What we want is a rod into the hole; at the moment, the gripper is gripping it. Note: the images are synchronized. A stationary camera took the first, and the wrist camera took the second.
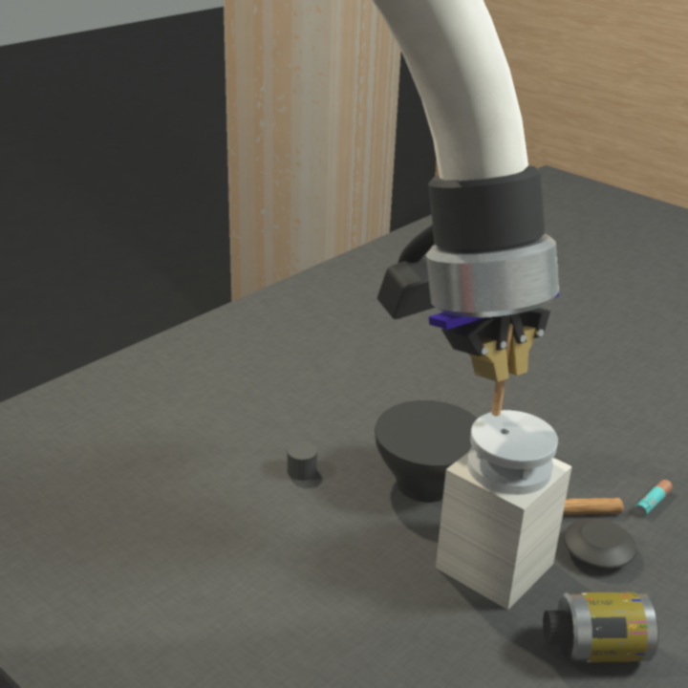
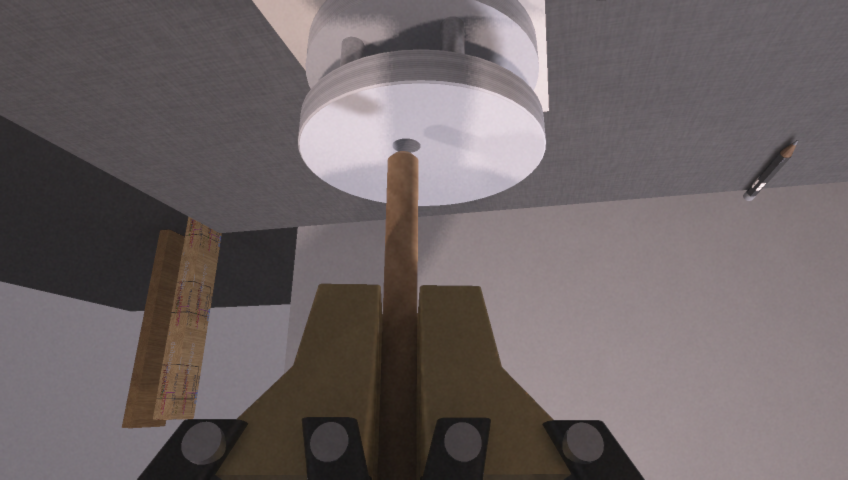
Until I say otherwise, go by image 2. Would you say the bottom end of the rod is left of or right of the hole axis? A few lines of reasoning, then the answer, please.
Leading end at (403, 156), hole at (406, 145)
Gap along the axis ≈ 8.0 mm
Pushed straight in, it lands at (403, 121)
Its miss has a component of 3.0 px left
Scale that way ≈ 4.69 px/mm
Offset = 3.0 / 4.69 = 0.6 mm
Final answer: Left
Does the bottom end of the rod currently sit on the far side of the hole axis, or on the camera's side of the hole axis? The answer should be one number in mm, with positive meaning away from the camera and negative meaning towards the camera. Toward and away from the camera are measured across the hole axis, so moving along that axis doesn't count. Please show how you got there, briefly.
Image 2: leading end at (403, 156), hole at (406, 145)
Image 1: leading end at (495, 414), hole at (504, 431)
Let g be the gap along the axis, d the offset away from image 2's camera, and s the offset to the right in image 2
s ≈ -0.6 mm
In image 2 it looks 2.0 mm out along the axis: 0.86 g + 0.5 d = 2.0
In image 1 it looks 10.2 mm out along the axis: 0.82 g - 0.41 d + 0.4 s = 10.2
Solving: g = 7.9 mm, d = -9.6 mm
Final answer: -9.6
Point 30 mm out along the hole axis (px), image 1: (509, 393)
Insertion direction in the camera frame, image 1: [-0.04, 0.86, 0.51]
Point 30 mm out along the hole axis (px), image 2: (404, 276)
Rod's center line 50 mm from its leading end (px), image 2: (397, 426)
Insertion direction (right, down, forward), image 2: [0.00, -0.95, 0.33]
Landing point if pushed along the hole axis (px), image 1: (494, 424)
